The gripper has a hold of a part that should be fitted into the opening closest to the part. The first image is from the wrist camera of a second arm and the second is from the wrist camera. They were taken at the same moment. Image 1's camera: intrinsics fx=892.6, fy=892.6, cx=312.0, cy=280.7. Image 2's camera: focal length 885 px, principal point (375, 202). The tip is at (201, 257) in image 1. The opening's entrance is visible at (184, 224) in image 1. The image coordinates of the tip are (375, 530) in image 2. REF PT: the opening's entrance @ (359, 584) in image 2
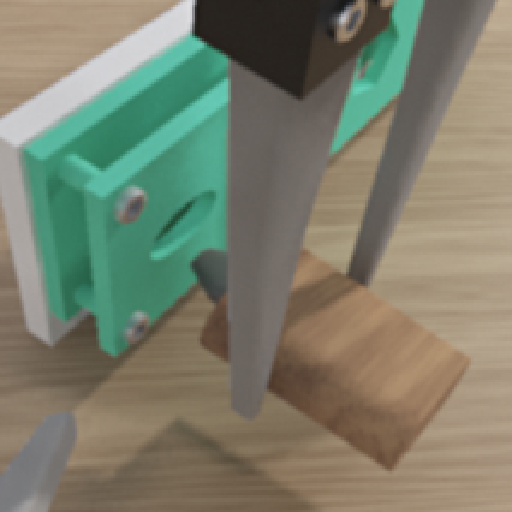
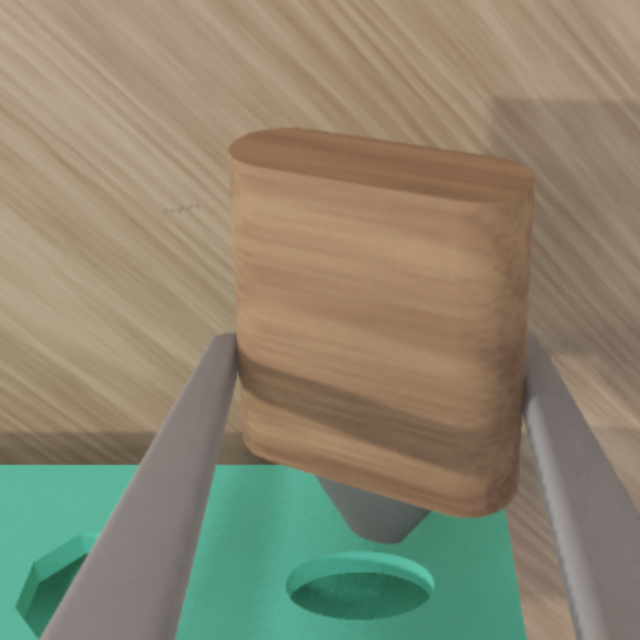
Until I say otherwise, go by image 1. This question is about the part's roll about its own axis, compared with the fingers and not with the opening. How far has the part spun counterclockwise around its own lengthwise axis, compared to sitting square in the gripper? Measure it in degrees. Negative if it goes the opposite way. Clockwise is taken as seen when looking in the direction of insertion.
-23
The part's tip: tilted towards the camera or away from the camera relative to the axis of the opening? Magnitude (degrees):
2° towards
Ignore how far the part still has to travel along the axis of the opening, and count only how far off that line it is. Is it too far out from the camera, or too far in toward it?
Too far out from the camera, 2 mm.
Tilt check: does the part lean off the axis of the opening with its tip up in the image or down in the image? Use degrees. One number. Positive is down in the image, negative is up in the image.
-2
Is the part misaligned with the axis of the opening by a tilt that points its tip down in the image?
No
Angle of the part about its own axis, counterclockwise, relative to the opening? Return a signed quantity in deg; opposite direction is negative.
-23
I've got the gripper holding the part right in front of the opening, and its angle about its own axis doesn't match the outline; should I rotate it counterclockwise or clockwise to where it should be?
Rotate it 23° counterclockwise.
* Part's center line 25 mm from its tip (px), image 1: (300, 323)
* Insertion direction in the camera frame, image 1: [-0.82, -0.50, 0.28]
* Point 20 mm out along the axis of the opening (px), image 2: (358, 479)
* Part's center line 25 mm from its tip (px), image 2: (375, 385)
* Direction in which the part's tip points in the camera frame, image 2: [0.00, 0.91, 0.42]
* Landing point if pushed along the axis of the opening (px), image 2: (375, 562)
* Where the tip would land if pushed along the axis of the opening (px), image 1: (177, 242)
